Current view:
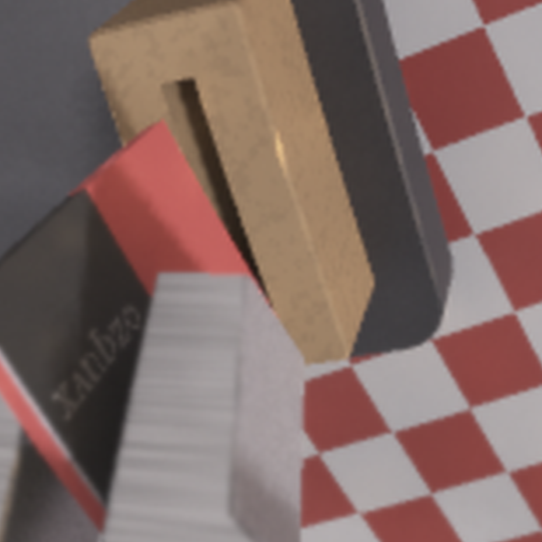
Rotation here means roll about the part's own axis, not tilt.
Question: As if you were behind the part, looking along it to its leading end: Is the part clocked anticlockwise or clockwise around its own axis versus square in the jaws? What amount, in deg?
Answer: Anticlockwise, 21 deg
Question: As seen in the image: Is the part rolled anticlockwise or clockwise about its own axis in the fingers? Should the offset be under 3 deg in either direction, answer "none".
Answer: Anticlockwise
